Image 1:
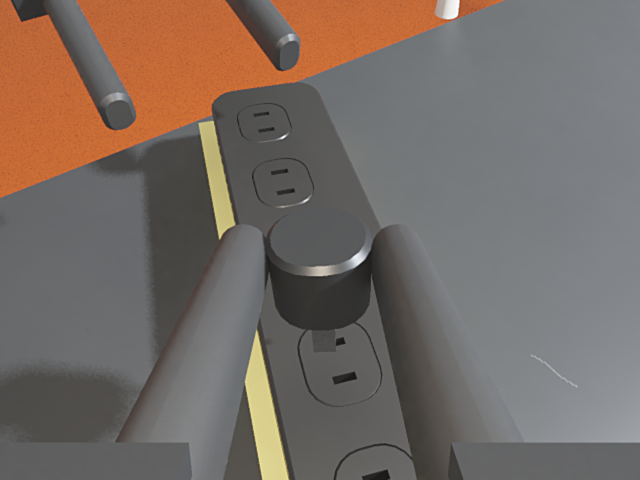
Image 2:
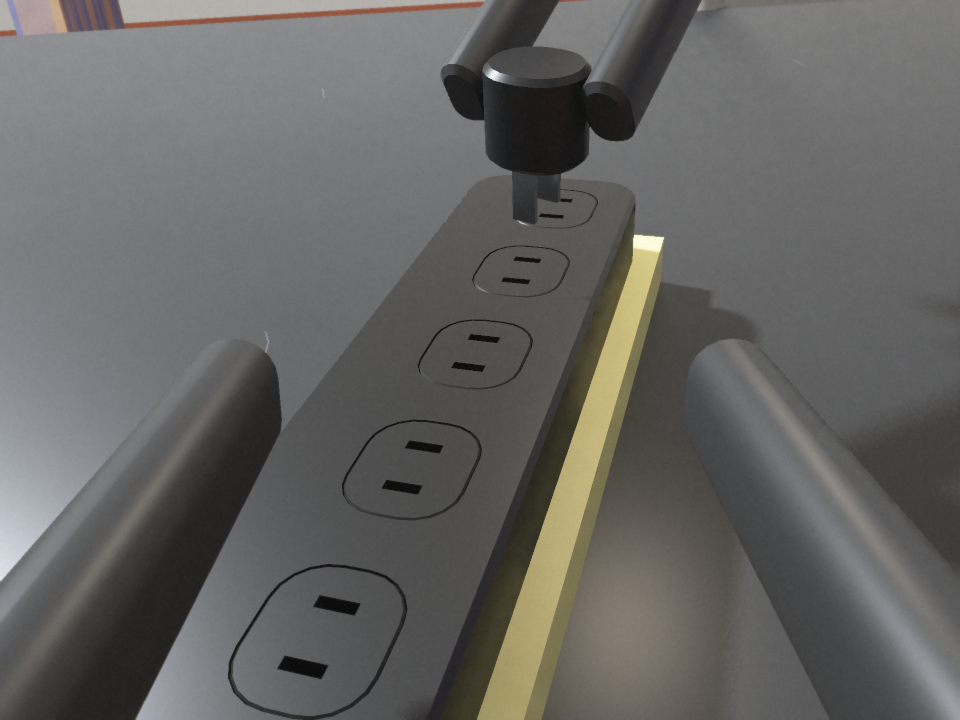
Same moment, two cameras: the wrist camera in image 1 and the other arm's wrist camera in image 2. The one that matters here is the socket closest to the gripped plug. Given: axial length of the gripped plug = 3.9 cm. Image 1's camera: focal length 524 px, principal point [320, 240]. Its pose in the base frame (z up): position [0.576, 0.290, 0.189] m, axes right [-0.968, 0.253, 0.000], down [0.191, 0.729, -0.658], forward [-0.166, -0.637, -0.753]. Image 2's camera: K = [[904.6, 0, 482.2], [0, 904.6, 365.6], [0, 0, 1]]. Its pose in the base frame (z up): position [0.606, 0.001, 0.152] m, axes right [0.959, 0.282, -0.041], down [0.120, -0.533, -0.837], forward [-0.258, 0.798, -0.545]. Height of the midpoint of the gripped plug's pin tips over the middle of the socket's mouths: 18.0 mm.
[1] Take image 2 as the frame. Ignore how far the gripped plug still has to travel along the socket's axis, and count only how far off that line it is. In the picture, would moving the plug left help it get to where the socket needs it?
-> Yes

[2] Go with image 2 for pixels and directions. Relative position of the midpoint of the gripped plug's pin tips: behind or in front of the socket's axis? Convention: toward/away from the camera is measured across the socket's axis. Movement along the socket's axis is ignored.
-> In front

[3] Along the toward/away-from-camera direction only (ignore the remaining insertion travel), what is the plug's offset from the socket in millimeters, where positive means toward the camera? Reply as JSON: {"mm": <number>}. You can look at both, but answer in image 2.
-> {"mm": 2}

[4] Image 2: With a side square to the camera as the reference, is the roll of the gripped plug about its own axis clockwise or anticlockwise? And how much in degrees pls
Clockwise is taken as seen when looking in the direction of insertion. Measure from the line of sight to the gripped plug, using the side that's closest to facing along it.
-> Clockwise, 28°

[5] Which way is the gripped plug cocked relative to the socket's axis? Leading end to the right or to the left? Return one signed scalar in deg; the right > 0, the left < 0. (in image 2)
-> 0

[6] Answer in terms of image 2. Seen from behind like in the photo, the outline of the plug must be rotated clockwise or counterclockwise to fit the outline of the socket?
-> counterclockwise

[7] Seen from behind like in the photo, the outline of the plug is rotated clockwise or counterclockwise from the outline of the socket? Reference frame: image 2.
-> clockwise

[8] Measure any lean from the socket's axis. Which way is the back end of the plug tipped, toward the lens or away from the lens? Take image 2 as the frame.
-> Toward the lens

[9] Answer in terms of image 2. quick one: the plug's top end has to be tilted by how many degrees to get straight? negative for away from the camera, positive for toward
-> -5°
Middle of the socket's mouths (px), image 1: [339, 360]
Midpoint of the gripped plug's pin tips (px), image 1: [324, 331]
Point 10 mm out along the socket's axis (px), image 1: [339, 344]
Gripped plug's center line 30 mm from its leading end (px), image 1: [319, 260]
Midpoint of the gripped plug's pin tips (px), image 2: [537, 210]
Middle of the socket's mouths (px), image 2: [521, 270]
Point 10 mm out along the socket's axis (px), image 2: [521, 236]
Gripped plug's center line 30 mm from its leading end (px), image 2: [536, 98]
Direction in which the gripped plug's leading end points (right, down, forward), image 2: [0.04, 0.78, 0.62]
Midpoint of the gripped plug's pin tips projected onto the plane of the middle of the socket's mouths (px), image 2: [537, 272]
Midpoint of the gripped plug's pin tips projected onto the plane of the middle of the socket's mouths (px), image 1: [324, 361]
